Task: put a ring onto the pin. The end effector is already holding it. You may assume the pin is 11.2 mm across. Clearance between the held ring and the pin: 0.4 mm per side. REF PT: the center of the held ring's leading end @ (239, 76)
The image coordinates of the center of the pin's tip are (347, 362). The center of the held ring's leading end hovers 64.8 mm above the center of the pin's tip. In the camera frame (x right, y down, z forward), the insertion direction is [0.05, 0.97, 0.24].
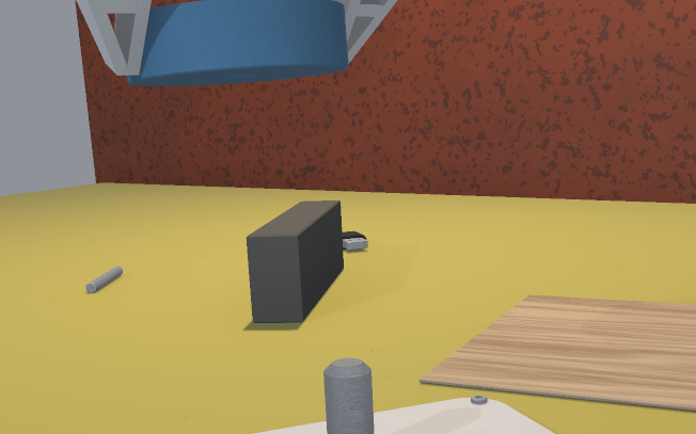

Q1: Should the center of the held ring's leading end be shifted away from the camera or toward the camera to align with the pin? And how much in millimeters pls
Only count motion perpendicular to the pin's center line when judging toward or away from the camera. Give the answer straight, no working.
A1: away, 14 mm
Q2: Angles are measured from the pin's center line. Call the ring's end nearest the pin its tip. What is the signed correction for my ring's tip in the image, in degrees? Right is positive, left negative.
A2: -2°
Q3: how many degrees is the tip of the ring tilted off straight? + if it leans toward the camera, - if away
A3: +3°
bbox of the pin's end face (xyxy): [331, 357, 362, 366]
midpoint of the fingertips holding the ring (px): (233, 66)
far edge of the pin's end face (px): (346, 358)
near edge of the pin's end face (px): (347, 366)
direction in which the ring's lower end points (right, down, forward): [0.08, 0.98, 0.20]
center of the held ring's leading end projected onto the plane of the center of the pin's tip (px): (262, 386)
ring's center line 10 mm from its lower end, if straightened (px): (235, 24)
